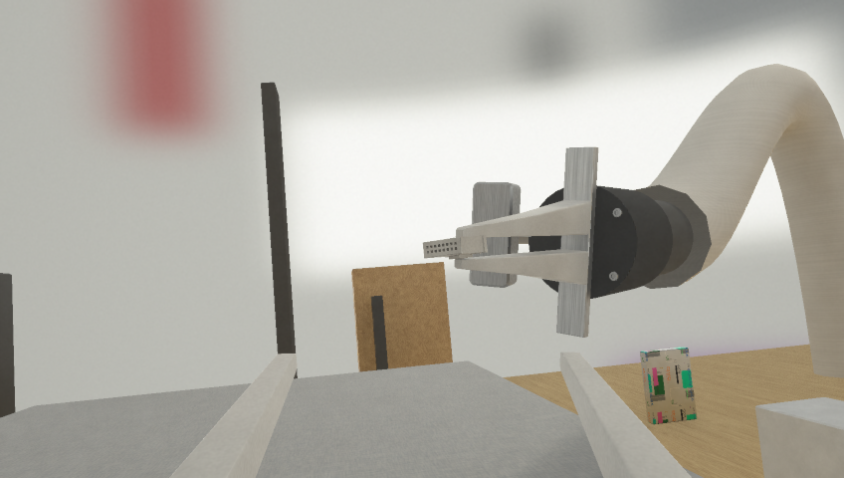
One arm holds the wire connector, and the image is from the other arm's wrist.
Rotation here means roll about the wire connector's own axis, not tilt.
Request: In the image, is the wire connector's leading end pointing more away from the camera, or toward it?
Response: toward
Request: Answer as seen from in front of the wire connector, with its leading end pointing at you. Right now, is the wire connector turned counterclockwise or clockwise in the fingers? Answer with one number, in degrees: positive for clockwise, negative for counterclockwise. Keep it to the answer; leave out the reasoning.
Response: -11
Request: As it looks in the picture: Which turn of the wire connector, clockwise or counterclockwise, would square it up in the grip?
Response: clockwise
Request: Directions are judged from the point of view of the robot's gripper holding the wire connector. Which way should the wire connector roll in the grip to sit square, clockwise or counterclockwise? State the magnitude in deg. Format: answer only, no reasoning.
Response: counterclockwise, 11°
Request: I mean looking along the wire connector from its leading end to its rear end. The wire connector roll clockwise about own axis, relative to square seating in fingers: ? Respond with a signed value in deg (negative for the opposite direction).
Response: -11
